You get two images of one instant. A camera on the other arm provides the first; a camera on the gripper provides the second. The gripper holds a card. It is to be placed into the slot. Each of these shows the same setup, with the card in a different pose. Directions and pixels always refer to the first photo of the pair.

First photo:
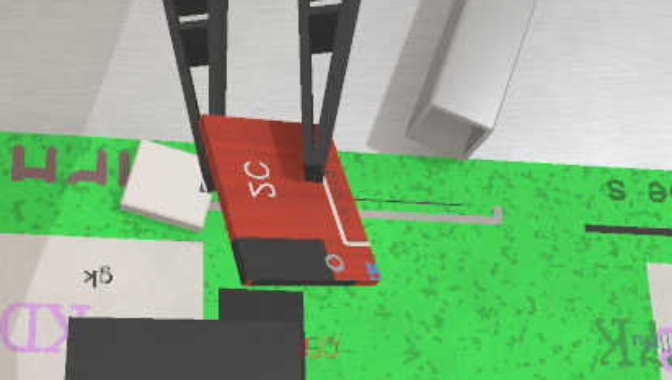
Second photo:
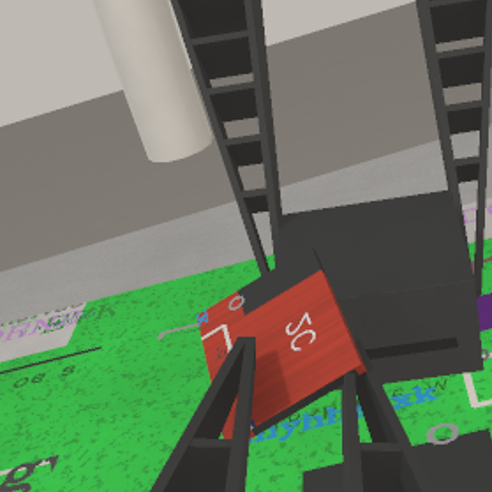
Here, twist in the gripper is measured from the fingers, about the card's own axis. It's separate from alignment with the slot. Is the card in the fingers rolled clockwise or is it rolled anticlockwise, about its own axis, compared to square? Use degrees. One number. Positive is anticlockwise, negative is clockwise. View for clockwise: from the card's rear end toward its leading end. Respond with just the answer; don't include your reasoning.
31
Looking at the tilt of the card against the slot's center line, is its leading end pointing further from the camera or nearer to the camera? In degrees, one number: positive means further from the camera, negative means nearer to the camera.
-7
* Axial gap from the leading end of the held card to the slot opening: 3.4 mm

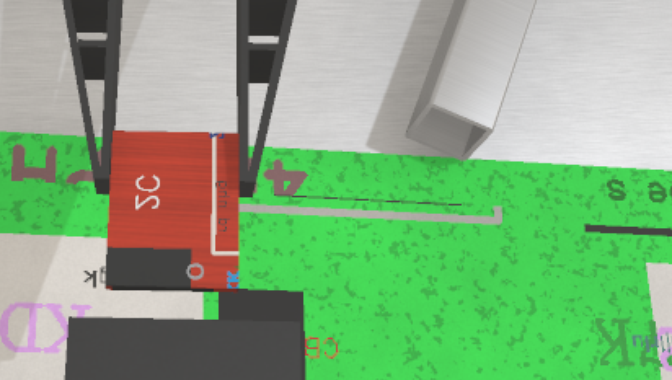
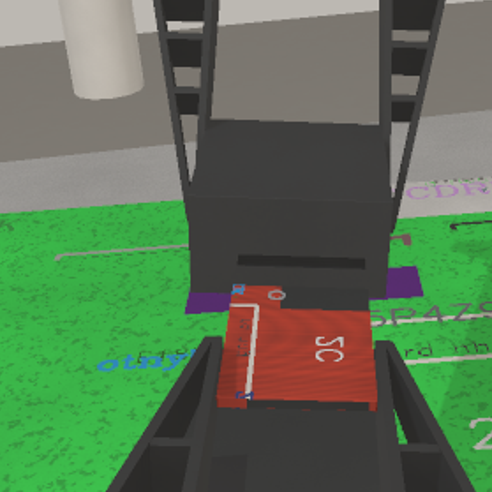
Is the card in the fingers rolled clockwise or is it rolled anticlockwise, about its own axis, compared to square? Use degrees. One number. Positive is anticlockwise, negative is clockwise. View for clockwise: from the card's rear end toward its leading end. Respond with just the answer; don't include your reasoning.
0
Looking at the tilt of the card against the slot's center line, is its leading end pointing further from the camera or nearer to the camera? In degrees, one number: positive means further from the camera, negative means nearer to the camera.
0
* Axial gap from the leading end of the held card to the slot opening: 10.4 mm

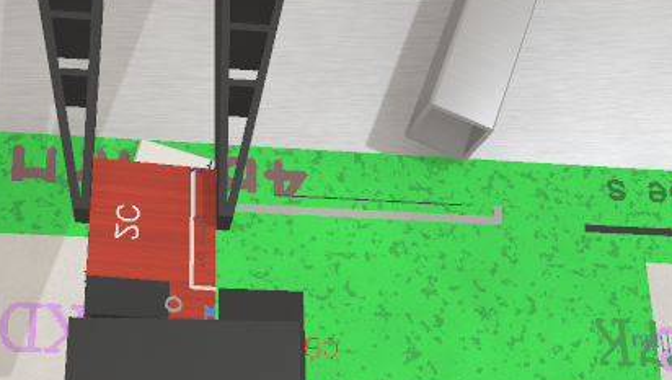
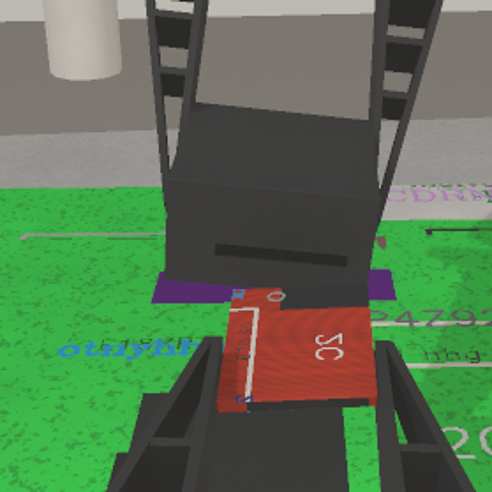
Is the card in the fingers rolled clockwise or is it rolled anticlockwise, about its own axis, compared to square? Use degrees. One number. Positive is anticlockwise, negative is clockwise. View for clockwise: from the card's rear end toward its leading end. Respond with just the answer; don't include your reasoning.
5
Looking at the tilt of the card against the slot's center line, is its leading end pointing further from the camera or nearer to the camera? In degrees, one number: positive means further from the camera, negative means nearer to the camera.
0
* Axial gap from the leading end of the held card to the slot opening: 5.7 mm

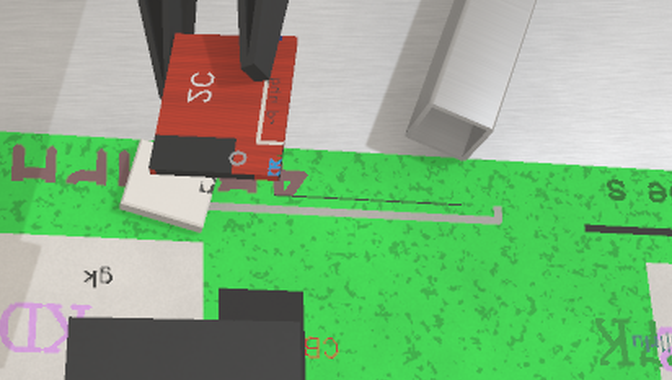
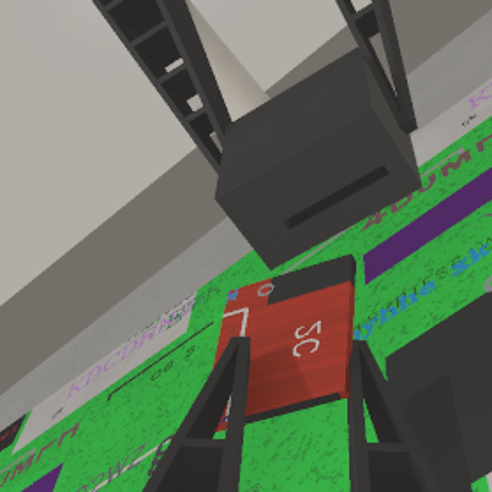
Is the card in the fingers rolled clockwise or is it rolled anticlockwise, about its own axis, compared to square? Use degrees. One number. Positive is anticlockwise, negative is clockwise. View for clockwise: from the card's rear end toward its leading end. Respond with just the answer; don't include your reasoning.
26
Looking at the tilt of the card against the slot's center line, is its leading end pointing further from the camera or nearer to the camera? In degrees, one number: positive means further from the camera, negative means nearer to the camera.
-4
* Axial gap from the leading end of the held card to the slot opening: 30.8 mm

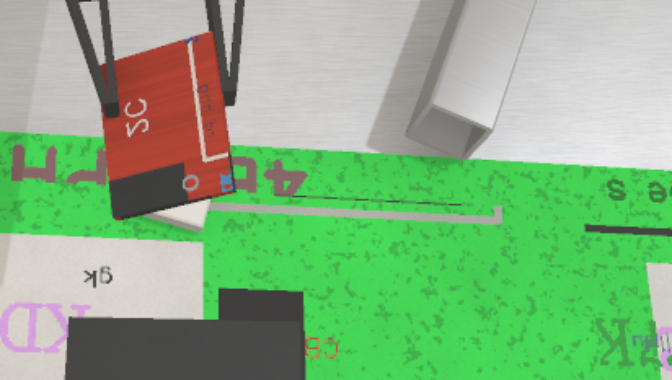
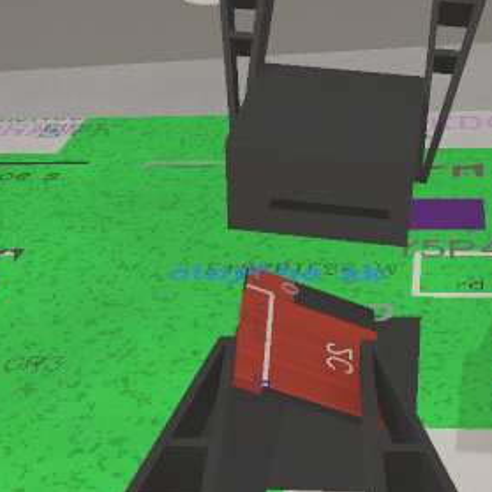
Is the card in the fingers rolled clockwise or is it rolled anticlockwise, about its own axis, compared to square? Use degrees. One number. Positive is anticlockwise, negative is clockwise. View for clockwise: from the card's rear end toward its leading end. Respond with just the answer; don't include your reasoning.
-21
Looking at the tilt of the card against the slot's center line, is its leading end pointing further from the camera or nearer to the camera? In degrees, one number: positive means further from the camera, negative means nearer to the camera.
6
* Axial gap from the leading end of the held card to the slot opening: 27.1 mm
